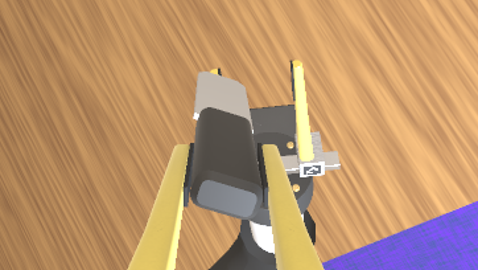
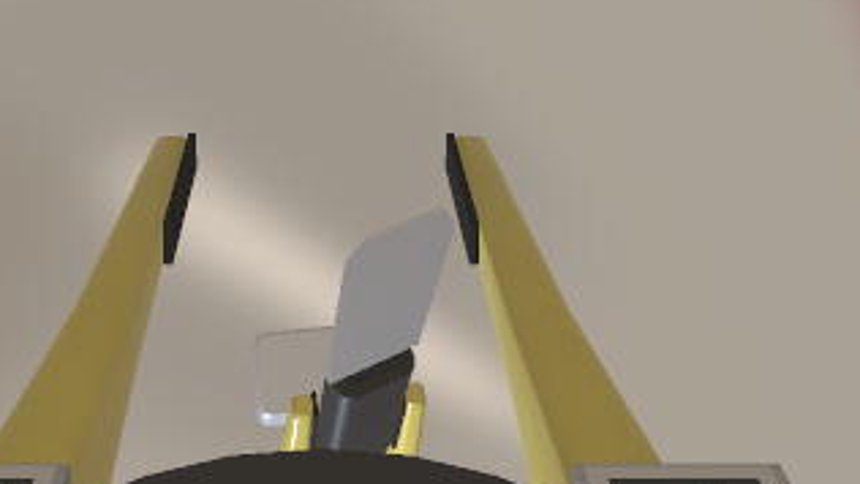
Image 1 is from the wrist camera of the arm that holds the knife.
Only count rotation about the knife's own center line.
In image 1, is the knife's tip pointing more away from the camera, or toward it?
away

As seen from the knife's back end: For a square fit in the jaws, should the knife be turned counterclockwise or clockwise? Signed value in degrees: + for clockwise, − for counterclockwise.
-18
